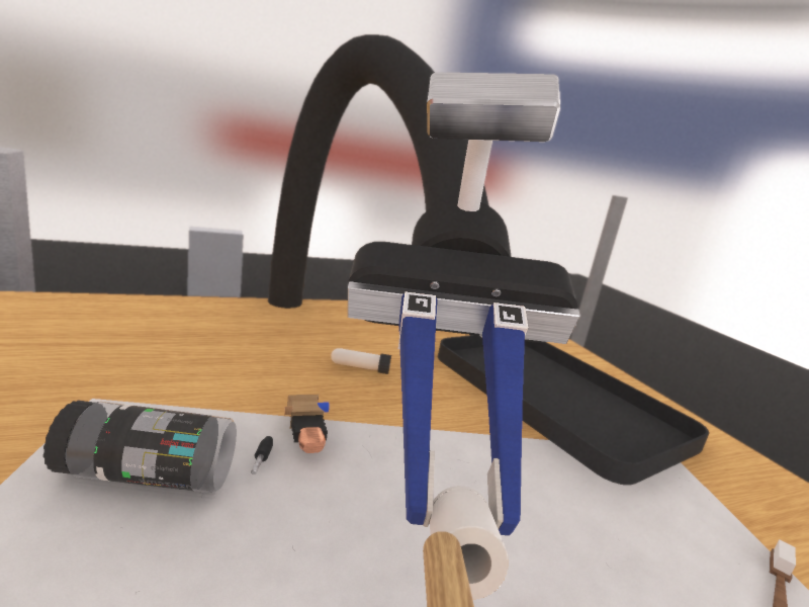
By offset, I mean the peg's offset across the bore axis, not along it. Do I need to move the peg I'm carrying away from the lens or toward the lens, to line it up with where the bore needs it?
I need to move it away from the lens.
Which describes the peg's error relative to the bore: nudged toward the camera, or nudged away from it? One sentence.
It's nudged toward the camera.
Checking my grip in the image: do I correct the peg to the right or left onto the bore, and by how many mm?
Right, 8.6 mm
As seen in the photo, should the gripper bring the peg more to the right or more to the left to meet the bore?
It should bring it more to the right.
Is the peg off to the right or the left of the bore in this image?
The left
